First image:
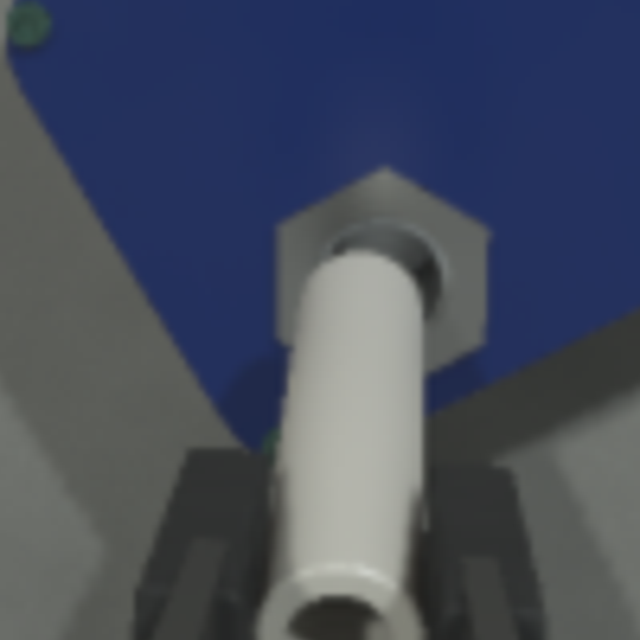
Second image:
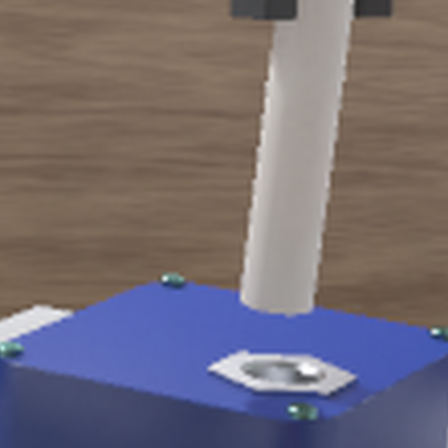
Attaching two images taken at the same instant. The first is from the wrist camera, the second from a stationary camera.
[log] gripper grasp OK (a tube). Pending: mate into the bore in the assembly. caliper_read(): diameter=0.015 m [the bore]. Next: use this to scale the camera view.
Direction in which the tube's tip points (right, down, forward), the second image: [-0.10, 0.96, 0.27]
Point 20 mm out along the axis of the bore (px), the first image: (380, 335)
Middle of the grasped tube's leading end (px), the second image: (276, 303)
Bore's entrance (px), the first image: (382, 284)
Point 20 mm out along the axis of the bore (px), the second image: (292, 274)
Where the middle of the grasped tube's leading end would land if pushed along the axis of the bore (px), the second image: (269, 371)
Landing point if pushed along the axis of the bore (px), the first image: (363, 275)
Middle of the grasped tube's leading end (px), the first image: (360, 309)
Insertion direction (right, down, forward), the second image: [-0.07, 0.97, 0.23]
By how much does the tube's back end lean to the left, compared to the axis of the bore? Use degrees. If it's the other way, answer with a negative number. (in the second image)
-2
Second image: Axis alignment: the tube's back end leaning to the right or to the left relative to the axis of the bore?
Right
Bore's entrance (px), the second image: (283, 372)
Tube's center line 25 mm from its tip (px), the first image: (354, 393)
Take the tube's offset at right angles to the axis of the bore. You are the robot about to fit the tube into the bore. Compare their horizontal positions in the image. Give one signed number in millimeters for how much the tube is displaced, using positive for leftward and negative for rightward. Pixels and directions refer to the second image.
+2.6 mm
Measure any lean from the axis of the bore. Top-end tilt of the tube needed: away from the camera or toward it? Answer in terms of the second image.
The top end needs tilting 2° away from the camera.
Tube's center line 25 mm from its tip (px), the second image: (292, 181)
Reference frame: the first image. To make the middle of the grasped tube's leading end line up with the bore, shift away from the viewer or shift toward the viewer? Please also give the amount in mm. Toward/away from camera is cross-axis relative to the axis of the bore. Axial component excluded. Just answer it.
1.1 mm away
